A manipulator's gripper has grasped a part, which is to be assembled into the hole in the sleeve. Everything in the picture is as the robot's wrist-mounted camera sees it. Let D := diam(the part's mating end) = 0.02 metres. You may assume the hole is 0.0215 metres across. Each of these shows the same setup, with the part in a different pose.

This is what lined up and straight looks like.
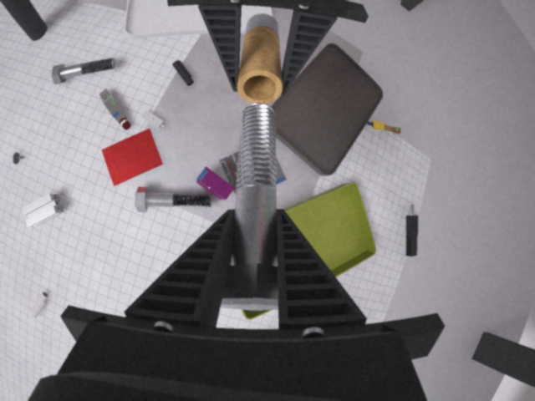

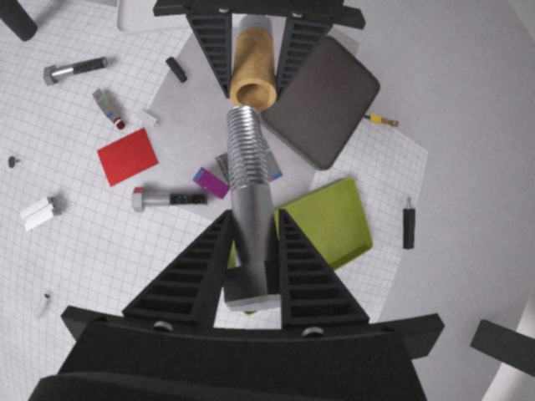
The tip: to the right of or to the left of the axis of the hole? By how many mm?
left, 5.9 mm
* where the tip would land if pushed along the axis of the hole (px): (243, 96)

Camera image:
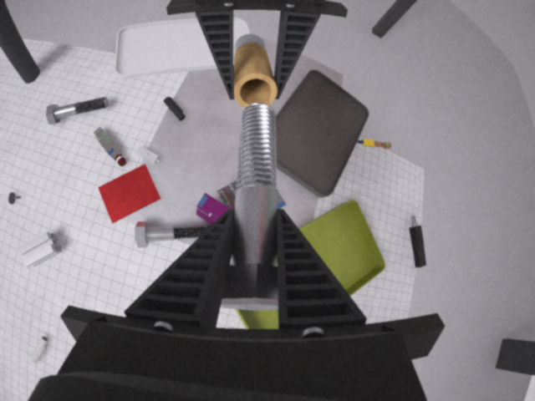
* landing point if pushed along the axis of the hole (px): (255, 90)

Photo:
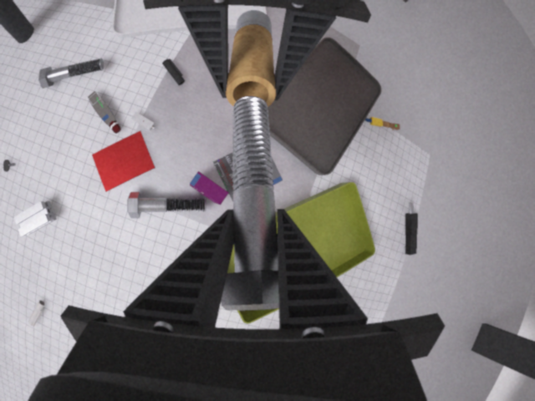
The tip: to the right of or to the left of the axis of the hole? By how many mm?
0.0 mm
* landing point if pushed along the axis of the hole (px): (250, 94)

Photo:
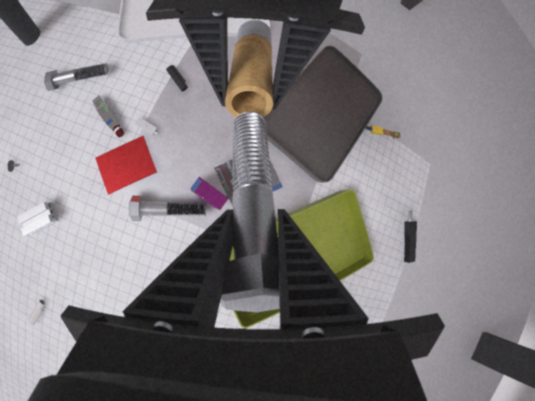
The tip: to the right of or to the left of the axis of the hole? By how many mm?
right, 1.1 mm
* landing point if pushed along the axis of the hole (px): (250, 112)
